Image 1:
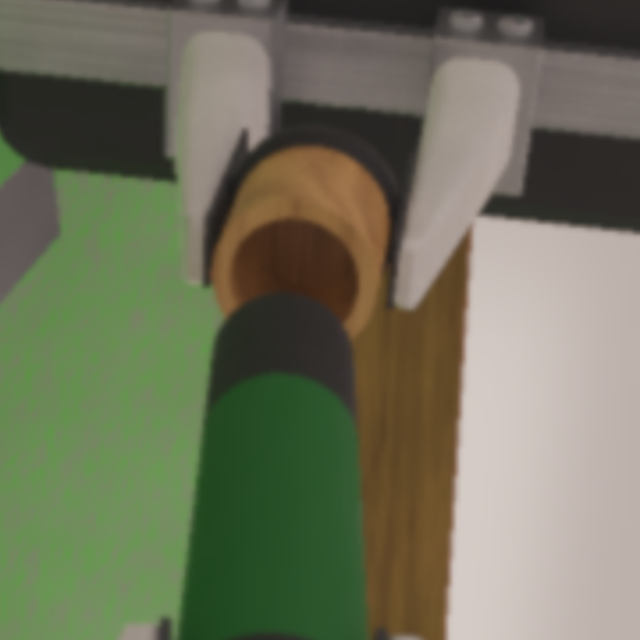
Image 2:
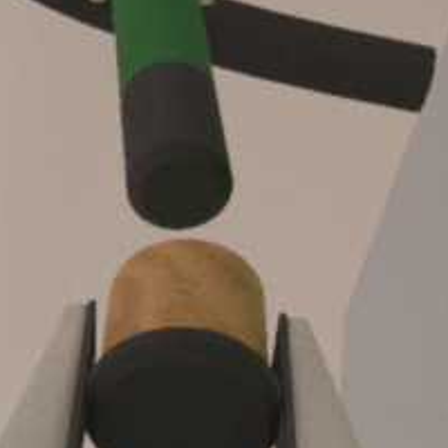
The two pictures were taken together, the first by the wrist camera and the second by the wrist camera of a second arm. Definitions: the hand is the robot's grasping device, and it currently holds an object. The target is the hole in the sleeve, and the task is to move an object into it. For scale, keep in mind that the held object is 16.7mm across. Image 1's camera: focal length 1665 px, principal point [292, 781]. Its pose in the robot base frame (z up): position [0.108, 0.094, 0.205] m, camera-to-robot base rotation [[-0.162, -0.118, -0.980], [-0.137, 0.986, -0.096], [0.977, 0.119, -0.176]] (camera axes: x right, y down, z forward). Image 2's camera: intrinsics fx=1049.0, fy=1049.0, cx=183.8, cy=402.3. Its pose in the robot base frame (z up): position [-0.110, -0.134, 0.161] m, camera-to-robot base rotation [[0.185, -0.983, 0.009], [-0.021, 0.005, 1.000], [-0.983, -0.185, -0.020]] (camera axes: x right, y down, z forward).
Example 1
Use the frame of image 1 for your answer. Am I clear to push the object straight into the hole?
No. Tilt the object's tail end 5.5° left and 5.6° to the far side, pivoting on its tip. Move the object 1.2 mm left and 2.3 mm to the far side. Then slide it straight in.
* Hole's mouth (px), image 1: [294, 281]
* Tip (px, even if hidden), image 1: [282, 355]
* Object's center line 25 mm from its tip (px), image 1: [279, 449]
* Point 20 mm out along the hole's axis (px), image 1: [273, 352]
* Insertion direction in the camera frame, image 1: [0.13, -0.65, 0.75]
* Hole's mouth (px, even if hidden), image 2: [187, 304]
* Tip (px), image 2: [180, 194]
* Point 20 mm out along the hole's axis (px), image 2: [190, 223]
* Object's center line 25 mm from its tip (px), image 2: [169, 105]
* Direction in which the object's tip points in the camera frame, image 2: [0.08, 0.74, -0.67]
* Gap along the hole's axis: 24.5 mm
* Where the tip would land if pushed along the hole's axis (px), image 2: [175, 291]
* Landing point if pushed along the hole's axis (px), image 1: [308, 268]

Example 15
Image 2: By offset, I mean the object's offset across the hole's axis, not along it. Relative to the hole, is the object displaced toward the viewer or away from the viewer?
Toward the viewer

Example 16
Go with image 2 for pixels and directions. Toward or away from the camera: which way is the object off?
Toward the camera

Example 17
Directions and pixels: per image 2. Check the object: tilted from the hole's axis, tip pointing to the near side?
No

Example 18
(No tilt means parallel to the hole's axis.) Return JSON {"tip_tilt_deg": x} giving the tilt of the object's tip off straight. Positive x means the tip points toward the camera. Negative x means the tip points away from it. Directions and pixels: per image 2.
{"tip_tilt_deg": -4.5}
